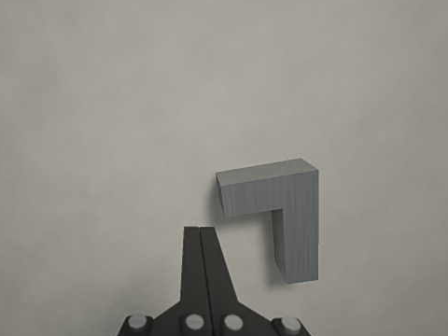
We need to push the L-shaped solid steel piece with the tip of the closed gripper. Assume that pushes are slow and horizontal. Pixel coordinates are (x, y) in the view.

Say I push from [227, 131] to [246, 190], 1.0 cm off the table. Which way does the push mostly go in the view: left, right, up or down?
down

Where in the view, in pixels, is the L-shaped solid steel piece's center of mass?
[279, 212]

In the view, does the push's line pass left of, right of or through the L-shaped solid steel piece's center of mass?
Left of it

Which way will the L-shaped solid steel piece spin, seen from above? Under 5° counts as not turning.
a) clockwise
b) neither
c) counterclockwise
c
